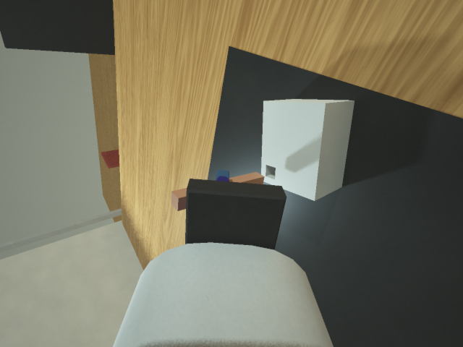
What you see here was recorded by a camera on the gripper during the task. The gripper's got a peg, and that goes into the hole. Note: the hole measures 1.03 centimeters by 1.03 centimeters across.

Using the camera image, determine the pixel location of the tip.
(259, 179)
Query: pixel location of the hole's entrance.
(270, 172)
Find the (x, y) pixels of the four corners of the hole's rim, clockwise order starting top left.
(265, 164), (275, 167), (274, 179), (265, 176)
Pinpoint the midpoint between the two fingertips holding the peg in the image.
(221, 185)
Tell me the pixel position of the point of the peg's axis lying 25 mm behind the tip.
(235, 185)
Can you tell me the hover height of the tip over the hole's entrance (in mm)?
15.0
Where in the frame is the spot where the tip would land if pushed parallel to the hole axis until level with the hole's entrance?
(272, 175)
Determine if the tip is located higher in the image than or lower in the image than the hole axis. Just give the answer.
Lower
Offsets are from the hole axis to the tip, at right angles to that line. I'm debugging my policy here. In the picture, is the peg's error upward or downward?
Downward
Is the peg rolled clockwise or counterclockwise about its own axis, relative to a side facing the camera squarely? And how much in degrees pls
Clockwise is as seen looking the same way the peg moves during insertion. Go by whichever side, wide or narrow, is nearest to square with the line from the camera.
Unclear from this view: somewhere between 56° clockwise and 26° clockwise. A closer look or another angle would help.
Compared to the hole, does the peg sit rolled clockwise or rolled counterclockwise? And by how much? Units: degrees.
Unclear from this view: probably between 16° clockwise and 14° counterclockwise. I'd look again from closer, or from another side.
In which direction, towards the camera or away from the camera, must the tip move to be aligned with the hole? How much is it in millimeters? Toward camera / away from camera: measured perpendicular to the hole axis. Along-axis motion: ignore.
0.8 mm away
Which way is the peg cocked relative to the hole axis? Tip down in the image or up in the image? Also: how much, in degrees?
3° down
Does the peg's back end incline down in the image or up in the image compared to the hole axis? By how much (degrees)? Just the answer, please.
3° up
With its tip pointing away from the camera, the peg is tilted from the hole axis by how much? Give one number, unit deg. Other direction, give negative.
2
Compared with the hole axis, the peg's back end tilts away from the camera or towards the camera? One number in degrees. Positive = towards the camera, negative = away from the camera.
2
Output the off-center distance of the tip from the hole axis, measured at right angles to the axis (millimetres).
2.8
